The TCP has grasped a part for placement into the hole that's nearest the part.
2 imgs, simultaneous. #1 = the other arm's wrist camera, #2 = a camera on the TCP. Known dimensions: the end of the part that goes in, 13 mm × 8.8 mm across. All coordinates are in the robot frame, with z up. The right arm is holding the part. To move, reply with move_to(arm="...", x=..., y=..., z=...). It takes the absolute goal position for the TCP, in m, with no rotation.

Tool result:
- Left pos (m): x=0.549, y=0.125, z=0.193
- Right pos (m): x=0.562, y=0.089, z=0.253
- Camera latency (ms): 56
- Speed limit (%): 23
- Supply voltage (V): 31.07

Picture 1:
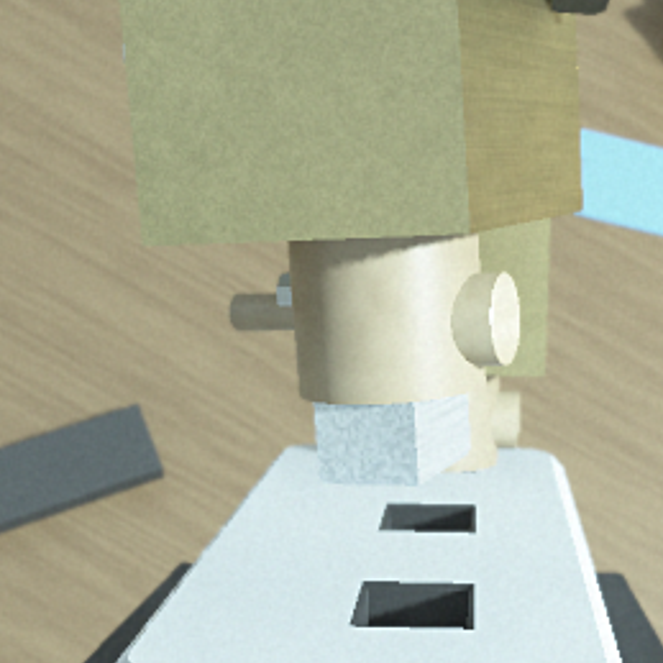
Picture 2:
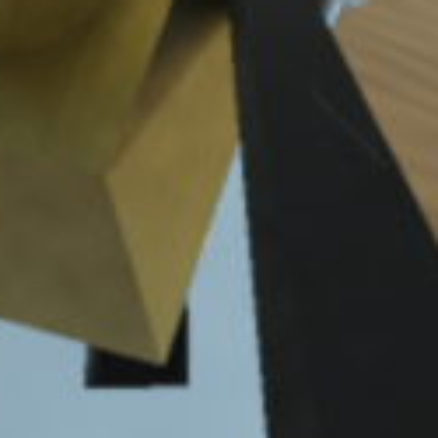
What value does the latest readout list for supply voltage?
31.07 V
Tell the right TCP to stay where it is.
move_to(arm="right", x=0.562, y=0.089, z=0.253)
